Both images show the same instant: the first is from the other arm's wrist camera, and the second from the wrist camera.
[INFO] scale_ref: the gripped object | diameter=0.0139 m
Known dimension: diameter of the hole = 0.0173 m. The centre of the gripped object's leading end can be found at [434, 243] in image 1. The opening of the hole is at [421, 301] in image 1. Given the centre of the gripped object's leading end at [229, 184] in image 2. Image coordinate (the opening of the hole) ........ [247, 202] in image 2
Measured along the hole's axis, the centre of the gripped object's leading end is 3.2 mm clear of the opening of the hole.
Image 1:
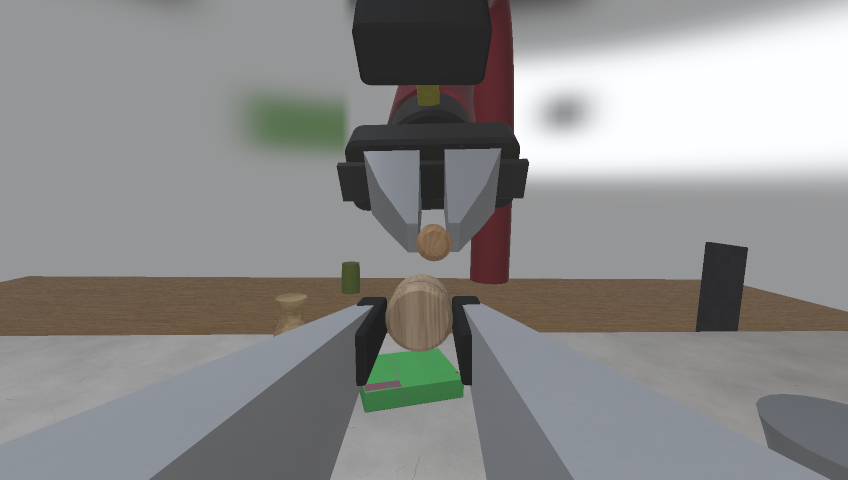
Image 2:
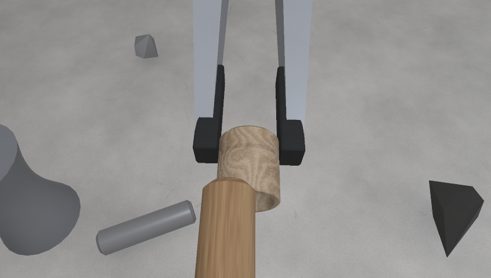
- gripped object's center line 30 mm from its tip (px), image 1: [433, 239]
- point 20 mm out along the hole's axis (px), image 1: [422, 291]
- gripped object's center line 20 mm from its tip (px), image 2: [225, 264]
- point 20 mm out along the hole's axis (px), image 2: [246, 267]
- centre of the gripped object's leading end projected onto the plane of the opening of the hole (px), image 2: [229, 173]
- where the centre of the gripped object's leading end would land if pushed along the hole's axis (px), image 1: [434, 244]
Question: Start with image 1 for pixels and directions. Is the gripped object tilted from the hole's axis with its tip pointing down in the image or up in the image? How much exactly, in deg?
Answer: 0°
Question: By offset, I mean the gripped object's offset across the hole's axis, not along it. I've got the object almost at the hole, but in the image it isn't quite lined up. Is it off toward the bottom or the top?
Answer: top
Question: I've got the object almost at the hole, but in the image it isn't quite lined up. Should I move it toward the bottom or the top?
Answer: bottom
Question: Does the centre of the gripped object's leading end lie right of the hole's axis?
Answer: yes
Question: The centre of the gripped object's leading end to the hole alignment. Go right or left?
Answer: left
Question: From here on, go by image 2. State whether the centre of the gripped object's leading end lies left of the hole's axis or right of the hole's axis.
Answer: left
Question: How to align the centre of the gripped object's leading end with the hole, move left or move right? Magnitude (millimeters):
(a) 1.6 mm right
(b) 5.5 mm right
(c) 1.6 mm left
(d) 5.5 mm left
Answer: b
